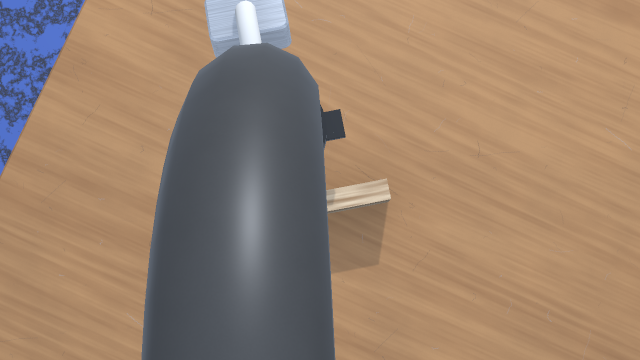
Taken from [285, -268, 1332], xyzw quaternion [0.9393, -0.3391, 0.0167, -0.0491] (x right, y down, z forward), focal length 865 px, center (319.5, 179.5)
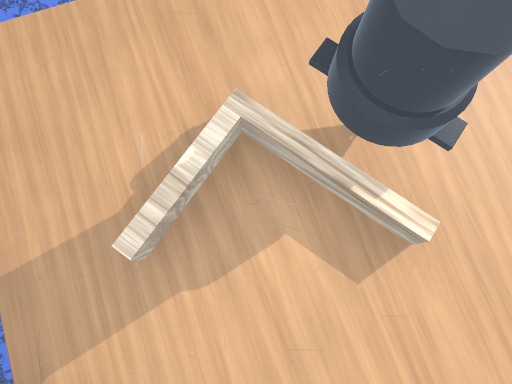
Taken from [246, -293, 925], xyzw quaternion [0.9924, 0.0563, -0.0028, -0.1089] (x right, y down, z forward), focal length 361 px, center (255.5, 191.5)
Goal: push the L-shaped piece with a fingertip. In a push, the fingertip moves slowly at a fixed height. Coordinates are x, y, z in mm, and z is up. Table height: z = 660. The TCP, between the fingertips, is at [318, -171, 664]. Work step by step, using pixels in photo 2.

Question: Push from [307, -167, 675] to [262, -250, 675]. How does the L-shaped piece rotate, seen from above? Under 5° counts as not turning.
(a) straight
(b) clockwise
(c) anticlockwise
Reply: Center of mass: [264, 174]
Path: [352, 110] to [282, 211]
Looking along the push, its line passes 26 mm left of the center of mass.
Pushing on the left turns it clockwise.
Answer: b
